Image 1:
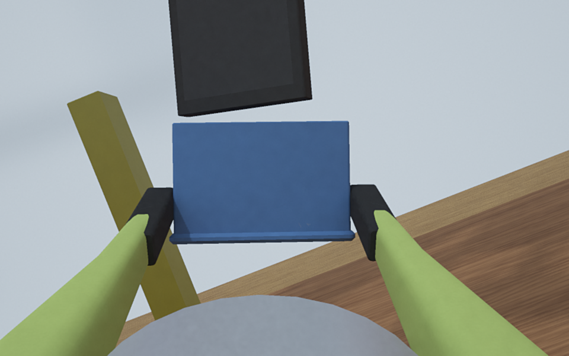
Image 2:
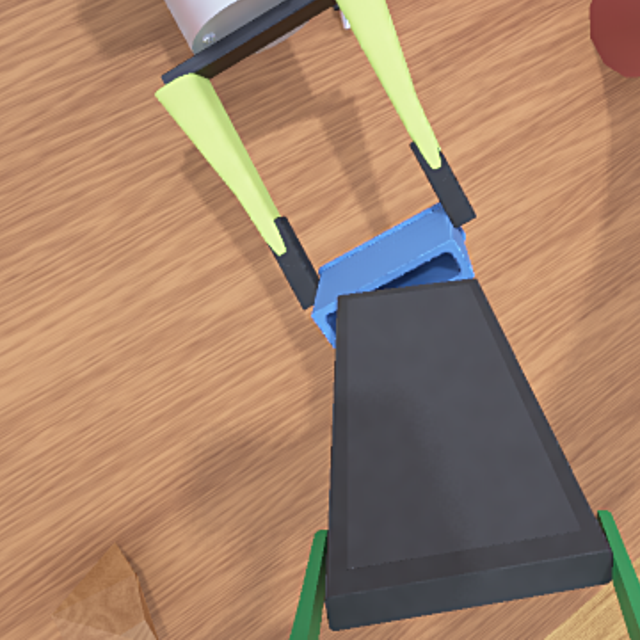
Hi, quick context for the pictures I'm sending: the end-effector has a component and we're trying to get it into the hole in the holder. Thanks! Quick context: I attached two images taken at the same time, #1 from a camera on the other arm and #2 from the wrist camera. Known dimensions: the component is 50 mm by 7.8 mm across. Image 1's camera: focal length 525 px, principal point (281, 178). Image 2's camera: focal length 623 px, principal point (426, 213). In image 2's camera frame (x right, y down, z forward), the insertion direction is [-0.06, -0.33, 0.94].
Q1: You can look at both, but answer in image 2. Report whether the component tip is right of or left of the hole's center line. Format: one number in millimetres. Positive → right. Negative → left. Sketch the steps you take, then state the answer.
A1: Tip at (408, 296), hole at (392, 296)
Gap along the axis ≈ 5.8 mm
Pushed straight in, it lands at (408, 288)
Its miss has a component of 16.0 px right
Scale that way ≈ 2.75 px/mm
Offset = 16.0 / 2.75 = 5.8 mm
Answer: +5.8
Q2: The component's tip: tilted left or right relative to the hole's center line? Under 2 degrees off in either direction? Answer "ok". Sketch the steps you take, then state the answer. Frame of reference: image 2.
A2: Tip at (408, 296)
50 mm back along its center line: (425, 371)
If it were straight, that would be at (414, 377)
The difference has a component of 10.8 px right
At about 3.59 px/mm, that's 10.8 / 3.59 = 3.0 mm
Its rear end leans asin(3.0 / 50) = 3° that way, so its tip points left
Answer: Left
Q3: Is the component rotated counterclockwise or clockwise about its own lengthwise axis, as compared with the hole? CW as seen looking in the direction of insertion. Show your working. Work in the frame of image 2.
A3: Across its tip, its midline runs from (338, 305) to (478, 287)
Matched to the hole, that would run from (348, 330) to (470, 261)
So it's rolled about 24° clockwise
Answer: Clockwise
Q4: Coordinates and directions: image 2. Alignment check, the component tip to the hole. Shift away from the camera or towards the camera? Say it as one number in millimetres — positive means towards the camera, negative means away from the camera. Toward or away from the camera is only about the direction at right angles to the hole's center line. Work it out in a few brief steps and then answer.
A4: Image 2: tip at (408, 296), hole at (392, 296)
Image 1: tip at (242, 108), hole at (261, 124)
Let g be the gap along the axis, d the offset away from image 2's camera, and s the offset to the right in image 2
s ≈ 5.8 mm
In image 2 it looks 0.1 mm out along the axis: 0.45 g + 0.89 d - 0.03 s = 0.1
In image 1 it looks 5.7 mm out along the axis: 0.99 g - 0.09 d - 0.05 s = 5.7
Solving: g = 5.8 mm, d = -2.6 mm
Answer: -2.6
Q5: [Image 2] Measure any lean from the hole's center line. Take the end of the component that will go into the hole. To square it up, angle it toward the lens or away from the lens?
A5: Toward the lens
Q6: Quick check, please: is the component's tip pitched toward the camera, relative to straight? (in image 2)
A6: No
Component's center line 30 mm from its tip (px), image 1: (235, 22)
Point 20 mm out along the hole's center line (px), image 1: (260, 67)
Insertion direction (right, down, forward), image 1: [0.02, 1.00, 0.00]
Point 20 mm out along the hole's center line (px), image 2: (393, 323)
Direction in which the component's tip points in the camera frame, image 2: [-0.12, -0.29, 0.95]
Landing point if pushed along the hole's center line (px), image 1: (243, 124)
